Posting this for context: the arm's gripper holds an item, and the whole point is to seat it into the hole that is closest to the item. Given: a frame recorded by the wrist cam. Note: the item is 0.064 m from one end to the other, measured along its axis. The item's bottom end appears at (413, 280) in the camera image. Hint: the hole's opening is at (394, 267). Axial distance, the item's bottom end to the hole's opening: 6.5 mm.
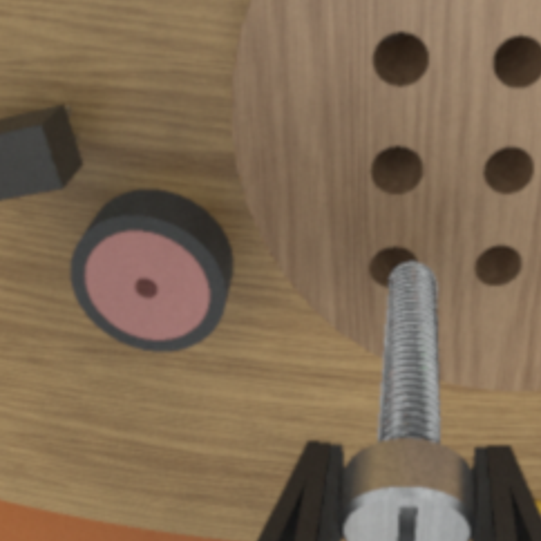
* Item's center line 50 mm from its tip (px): (408, 461)
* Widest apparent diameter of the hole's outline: 50 px
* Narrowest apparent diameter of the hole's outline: 42 px
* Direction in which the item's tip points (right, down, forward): [0.02, -0.42, 0.91]
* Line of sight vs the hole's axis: 33 deg
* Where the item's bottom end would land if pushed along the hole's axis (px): (410, 264)

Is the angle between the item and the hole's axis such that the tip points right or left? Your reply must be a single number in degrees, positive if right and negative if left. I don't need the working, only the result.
6

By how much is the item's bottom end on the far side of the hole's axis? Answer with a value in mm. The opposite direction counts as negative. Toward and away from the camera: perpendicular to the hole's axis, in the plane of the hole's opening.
-0.3
